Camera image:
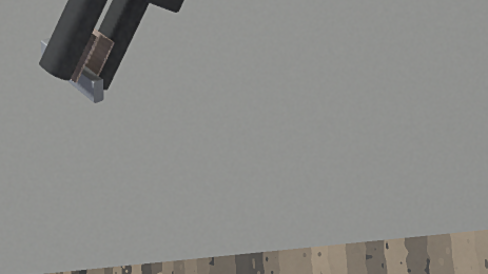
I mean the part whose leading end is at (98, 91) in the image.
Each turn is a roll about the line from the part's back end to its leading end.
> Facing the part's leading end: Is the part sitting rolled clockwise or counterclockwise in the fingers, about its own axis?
Counterclockwise
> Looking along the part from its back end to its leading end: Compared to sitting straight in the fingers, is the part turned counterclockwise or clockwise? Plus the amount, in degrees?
Clockwise, 31°
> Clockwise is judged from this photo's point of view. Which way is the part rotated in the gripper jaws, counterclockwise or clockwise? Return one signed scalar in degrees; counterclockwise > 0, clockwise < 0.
31
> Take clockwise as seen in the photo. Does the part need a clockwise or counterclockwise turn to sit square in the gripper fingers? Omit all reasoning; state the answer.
Clockwise
